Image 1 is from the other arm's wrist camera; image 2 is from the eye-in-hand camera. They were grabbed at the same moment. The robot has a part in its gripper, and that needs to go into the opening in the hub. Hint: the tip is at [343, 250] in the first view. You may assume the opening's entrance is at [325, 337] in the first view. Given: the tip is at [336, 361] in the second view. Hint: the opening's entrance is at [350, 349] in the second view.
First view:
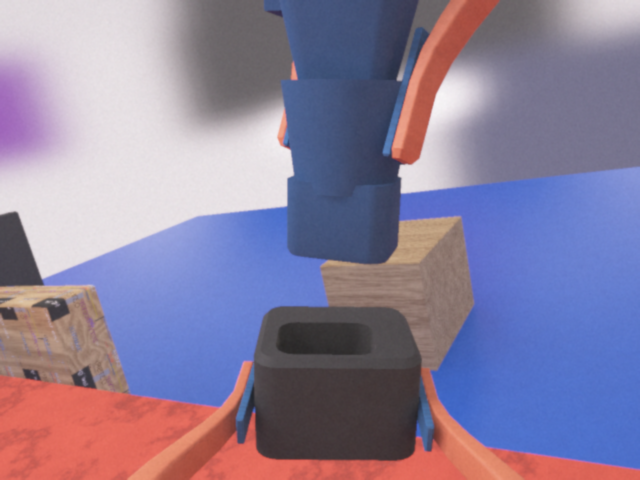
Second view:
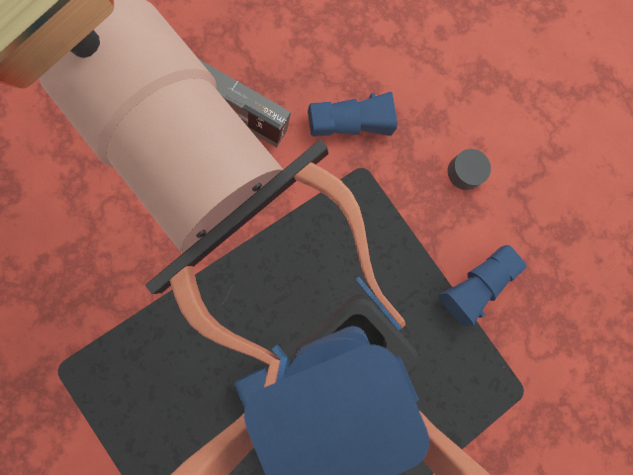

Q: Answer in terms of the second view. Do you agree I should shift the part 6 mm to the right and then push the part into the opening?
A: No. Twist the part 19 degrees anticlockwise, as seen from its back end. Then make that move, and guide it straight in.
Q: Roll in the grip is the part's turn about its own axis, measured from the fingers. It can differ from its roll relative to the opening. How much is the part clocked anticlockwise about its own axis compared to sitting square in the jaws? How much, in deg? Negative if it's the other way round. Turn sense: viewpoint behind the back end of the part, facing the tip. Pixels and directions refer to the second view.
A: 24
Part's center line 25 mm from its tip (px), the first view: [345, 160]
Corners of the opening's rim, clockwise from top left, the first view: [279, 322], [370, 323], [378, 355], [274, 354]
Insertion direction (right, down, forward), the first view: [-0.01, 0.96, 0.27]
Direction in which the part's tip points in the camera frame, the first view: [-0.01, 0.96, 0.27]
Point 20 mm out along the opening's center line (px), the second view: [352, 357]
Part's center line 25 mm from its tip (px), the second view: [336, 375]
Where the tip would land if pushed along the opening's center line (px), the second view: [336, 348]
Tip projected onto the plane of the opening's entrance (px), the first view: [340, 344]
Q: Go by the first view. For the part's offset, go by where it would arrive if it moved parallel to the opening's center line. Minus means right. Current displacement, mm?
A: -5 mm
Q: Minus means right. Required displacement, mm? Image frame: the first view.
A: 5 mm
